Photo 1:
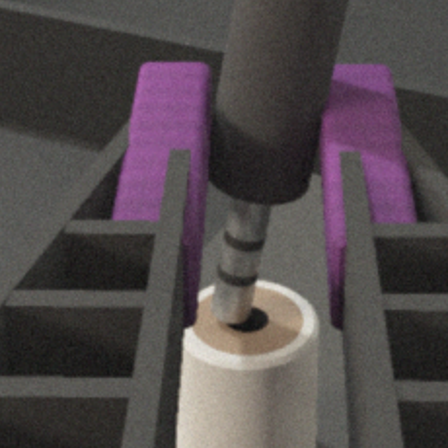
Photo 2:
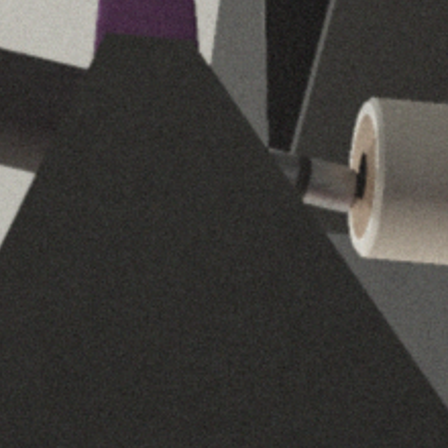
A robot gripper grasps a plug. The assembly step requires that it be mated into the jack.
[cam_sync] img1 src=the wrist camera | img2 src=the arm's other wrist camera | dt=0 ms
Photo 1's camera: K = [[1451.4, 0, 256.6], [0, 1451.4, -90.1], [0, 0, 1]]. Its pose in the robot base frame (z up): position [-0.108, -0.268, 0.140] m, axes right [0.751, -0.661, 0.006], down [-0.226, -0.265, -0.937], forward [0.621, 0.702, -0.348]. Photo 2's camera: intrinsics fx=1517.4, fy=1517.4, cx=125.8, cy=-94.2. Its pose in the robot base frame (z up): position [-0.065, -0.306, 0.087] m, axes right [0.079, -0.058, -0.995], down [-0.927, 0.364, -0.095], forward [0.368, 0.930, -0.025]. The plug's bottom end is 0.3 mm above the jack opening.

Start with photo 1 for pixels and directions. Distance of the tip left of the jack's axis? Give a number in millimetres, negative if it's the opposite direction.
1.5
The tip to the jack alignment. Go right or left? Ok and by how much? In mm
Right, 1.5 mm
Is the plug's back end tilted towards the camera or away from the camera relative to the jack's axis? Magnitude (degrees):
Towards, 0.3°
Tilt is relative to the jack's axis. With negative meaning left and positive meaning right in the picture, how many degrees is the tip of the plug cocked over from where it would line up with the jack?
-9.4°
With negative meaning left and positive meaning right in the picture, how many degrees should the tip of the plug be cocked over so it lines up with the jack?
9.4°
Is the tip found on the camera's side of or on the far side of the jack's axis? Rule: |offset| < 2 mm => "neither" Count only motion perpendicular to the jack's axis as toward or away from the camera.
neither
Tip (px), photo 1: (229, 315)
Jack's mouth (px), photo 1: (246, 319)
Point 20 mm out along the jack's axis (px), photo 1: (247, 112)
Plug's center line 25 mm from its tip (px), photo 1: (280, 57)
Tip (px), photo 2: (355, 191)
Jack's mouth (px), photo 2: (362, 176)
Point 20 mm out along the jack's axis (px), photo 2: (109, 152)
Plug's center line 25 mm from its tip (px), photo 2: (48, 117)
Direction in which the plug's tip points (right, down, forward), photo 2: [0.97, 0.25, 0.08]
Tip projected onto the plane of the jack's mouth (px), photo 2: (359, 192)
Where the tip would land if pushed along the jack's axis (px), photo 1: (229, 318)
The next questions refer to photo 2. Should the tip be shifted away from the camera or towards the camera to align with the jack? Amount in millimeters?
Towards, 0.8 mm
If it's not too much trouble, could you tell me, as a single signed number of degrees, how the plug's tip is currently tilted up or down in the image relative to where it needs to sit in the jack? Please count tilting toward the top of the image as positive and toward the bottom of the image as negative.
-8.1°
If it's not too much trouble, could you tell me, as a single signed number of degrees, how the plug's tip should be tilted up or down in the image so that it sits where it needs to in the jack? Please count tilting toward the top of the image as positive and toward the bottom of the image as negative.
+8.1°
